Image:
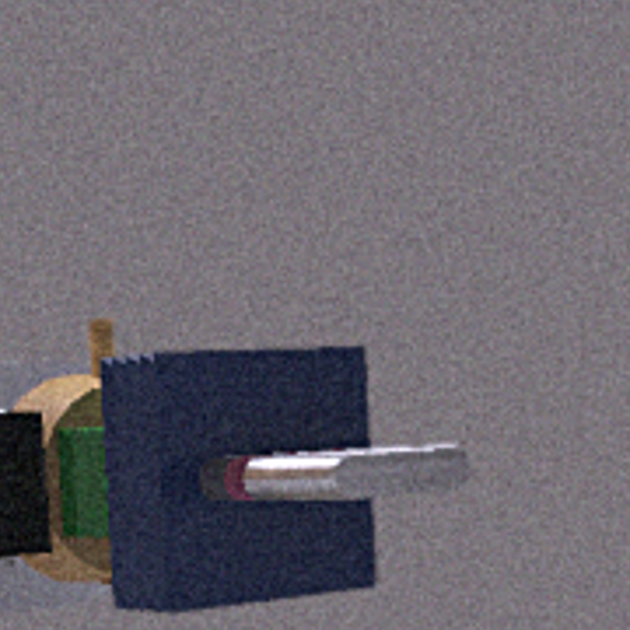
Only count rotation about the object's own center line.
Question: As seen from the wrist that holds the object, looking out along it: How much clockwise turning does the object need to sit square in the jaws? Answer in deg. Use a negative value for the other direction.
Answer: 0
